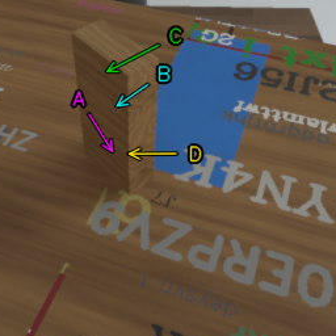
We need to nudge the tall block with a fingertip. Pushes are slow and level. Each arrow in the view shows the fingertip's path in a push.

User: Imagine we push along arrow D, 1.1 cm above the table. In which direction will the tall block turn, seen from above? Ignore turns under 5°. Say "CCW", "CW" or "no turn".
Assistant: CW
